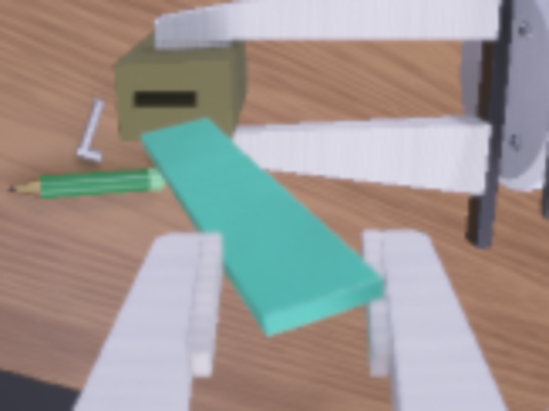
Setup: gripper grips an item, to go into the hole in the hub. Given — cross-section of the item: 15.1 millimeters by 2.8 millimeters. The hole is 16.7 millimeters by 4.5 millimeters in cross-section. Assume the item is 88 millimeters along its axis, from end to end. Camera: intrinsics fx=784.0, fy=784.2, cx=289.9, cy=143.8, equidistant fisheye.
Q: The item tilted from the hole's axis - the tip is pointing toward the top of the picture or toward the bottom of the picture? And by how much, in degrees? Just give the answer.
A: 2.0° down
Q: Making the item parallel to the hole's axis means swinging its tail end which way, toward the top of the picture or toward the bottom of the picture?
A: Down
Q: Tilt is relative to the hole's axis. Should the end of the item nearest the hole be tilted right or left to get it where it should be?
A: right
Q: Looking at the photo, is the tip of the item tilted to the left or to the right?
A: To the left.
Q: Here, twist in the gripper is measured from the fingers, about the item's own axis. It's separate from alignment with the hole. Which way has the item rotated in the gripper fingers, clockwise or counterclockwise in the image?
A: Counterclockwise
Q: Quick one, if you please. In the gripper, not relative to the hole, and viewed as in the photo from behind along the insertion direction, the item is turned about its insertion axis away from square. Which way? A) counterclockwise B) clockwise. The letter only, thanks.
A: A
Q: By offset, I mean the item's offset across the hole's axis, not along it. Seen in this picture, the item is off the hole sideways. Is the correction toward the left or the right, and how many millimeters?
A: Toward the left, 7.7 mm
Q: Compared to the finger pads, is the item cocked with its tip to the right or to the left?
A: Left
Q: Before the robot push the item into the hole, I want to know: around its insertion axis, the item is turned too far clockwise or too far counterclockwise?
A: Too far counterclockwise
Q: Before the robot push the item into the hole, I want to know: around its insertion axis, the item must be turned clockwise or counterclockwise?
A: Clockwise
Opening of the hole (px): (164, 99)
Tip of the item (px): (174, 132)
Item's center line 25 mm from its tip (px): (200, 162)
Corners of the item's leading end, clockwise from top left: (140, 134), (206, 117), (209, 129), (142, 146)
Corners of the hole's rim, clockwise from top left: (132, 91), (196, 90), (197, 107), (133, 108)
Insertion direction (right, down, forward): [0.02, -0.29, 0.96]
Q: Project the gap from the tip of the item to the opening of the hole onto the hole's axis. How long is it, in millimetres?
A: Hard to tell at this size: roughly 16 to 37 mm. A closer look would help.
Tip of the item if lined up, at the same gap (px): (140, 133)
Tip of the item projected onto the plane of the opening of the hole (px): (193, 98)
